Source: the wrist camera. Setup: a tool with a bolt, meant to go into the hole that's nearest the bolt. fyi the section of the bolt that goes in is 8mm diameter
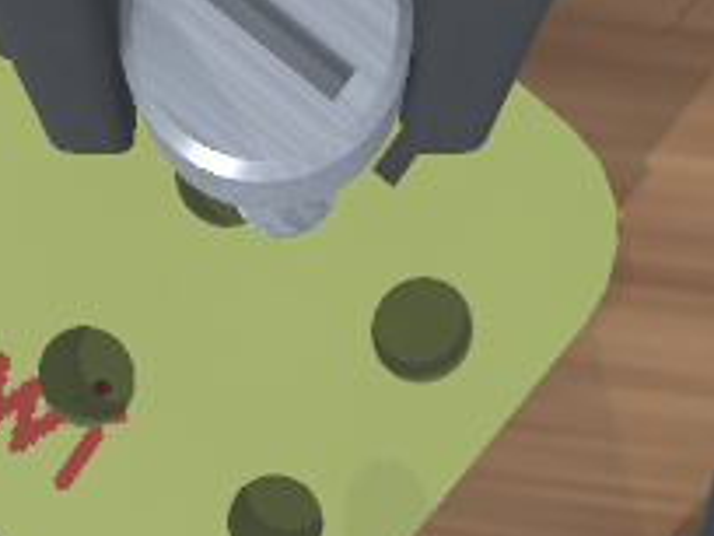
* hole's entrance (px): (226, 171)
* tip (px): (284, 184)
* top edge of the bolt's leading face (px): (285, 128)
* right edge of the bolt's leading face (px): (337, 184)
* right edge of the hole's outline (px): (278, 171)
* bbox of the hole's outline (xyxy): [174, 113, 278, 227]
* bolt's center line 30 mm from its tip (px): (266, 33)
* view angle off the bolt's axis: 14°
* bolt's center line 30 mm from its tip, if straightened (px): (245, 173)
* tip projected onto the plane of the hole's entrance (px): (296, 187)

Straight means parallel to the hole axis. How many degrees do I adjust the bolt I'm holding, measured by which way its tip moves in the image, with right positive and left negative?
2°

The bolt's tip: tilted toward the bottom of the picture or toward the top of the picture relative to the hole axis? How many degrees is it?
down, 13°

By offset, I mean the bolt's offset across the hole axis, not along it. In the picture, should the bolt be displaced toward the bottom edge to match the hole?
No
